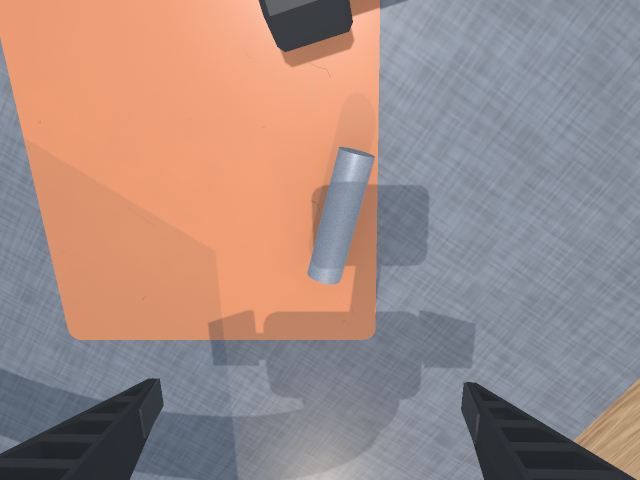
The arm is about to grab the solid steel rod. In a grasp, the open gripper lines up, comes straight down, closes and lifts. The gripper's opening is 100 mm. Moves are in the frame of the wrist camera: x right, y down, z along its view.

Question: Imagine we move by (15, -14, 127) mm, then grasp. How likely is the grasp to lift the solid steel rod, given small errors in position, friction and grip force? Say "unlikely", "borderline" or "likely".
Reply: unlikely

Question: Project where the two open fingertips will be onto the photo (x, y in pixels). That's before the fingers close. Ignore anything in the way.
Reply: (257, 300) and (420, 301)

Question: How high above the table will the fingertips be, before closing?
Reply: 13 mm
